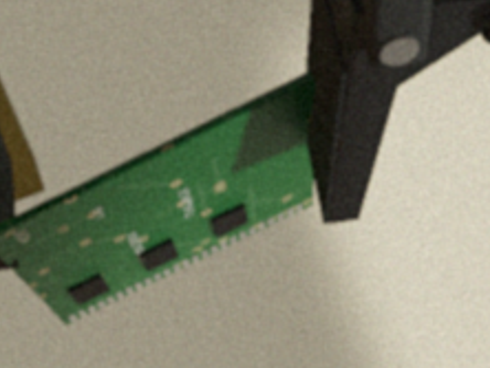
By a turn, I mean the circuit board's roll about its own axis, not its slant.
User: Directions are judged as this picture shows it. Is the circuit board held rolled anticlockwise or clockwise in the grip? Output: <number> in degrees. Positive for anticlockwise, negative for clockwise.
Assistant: +17
